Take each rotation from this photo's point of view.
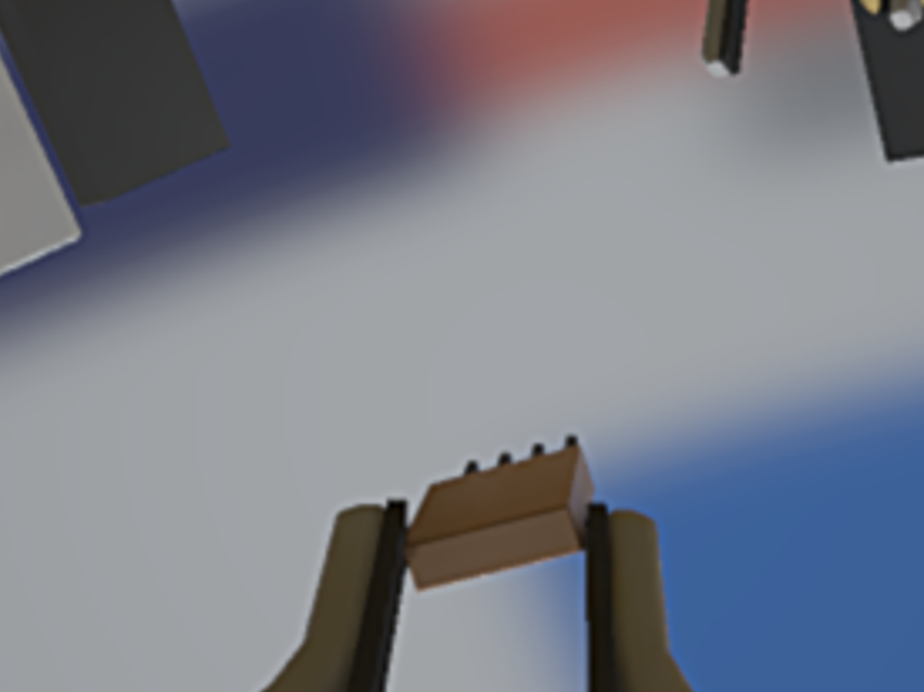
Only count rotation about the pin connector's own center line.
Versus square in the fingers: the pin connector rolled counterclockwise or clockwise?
counterclockwise

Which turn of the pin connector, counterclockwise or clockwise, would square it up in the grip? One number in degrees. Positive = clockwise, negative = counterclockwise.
19
